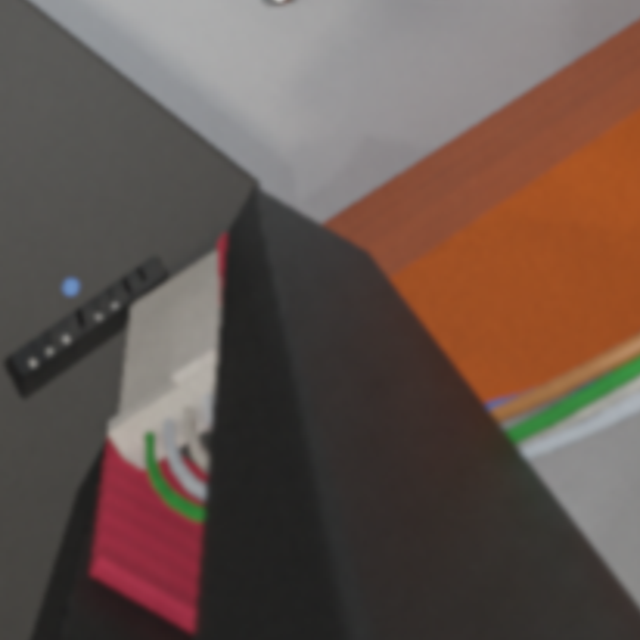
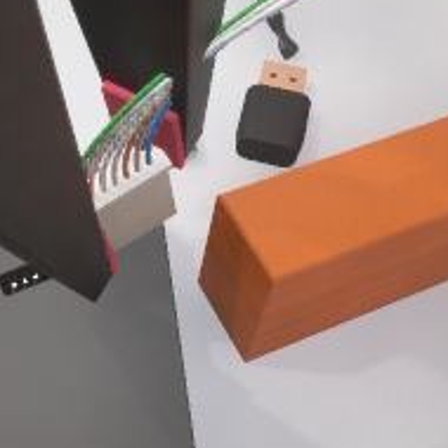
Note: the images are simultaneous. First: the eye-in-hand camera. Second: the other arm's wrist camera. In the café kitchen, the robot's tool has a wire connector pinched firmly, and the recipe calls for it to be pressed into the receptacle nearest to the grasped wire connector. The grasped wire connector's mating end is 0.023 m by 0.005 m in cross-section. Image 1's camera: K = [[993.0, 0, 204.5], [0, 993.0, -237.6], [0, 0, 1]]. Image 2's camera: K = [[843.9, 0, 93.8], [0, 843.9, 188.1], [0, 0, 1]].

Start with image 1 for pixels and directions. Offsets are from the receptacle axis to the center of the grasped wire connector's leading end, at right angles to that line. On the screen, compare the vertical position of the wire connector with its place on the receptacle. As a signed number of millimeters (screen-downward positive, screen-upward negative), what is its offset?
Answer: -7 mm

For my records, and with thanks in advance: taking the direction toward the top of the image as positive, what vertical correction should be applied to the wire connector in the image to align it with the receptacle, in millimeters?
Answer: -7 mm

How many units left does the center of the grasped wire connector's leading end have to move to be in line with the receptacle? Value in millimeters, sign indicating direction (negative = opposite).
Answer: 16

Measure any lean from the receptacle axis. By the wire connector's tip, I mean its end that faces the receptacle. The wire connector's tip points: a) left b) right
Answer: b

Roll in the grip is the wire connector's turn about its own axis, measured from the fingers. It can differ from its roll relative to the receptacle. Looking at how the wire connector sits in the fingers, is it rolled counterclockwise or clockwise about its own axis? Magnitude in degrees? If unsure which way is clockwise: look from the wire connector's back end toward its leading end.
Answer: 27 degrees clockwise

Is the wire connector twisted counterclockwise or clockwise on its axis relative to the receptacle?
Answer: counterclockwise

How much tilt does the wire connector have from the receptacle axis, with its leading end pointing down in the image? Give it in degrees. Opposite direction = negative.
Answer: -15

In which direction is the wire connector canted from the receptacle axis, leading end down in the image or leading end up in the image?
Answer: up
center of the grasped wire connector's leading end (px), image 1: (212, 273)
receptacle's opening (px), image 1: (91, 325)
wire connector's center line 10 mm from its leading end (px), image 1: (214, 315)
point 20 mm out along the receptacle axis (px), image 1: (103, 373)
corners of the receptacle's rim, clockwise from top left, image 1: (1, 360), (157, 253), (177, 291), (22, 402)
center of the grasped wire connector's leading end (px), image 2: (126, 232)
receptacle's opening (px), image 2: (51, 266)
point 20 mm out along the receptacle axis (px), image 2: (49, 211)
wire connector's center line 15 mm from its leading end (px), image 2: (116, 206)
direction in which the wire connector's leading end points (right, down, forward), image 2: [0.16, 0.39, 0.91]
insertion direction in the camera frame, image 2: [-0.02, 0.61, 0.79]
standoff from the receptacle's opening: 5 mm
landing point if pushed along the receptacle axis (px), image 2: (125, 246)
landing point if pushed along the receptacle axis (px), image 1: (205, 265)

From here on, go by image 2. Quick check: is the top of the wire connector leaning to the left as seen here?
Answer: Yes.

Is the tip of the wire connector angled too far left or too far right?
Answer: Too far right
